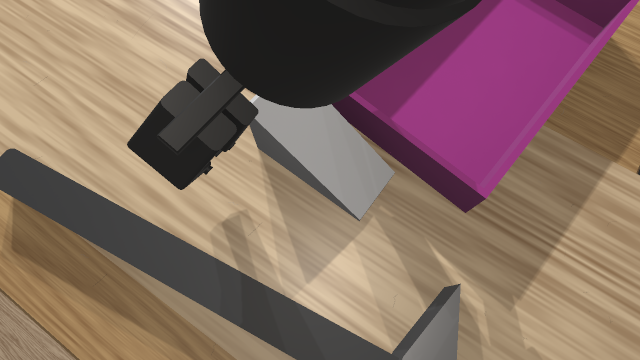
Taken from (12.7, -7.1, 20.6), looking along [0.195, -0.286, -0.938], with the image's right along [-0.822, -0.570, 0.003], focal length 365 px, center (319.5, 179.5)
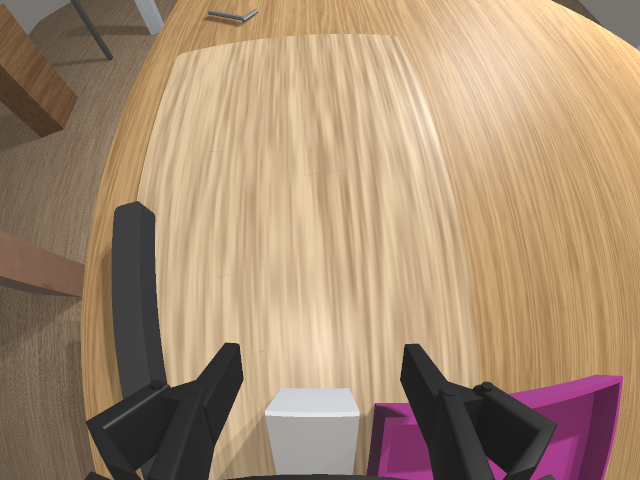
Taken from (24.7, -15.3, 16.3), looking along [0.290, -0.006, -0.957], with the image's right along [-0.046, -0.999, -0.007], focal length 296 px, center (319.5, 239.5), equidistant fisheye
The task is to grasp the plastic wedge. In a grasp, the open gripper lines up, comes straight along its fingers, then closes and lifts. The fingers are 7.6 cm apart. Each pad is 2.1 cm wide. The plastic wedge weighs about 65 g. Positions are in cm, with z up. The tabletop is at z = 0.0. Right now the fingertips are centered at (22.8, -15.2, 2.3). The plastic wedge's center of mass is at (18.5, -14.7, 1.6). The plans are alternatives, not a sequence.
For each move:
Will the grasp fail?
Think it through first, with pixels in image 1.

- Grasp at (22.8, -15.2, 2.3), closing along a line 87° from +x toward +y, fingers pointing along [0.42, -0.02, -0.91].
Open fingertips: (210, 135) and (296, 48)
Their height above the table: 2.3 cm
Way in: clear.
The fingers overlap it by 3.0 cm from their tips.
Width at the pads: 3.6 cm
Once gripped, the pads press on it head-on.
Weight: about 65 g
Center of mass: (309, 139)
The pads can hold that.
Answer: No

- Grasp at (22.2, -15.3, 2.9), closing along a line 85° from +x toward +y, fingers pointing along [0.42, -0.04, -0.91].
Open fingertips: (216, 134) and (306, 46)
Their height above the table: 2.9 cm
Way in: clear.
The fingers overlap it by 2.1 cm from their tips.
Width at the pads: 3.6 cm
Once gripped, the pads press on it head-on.
Weight: about 65 g
Center of mass: (309, 139)
The pads can hold that.
Answer: No
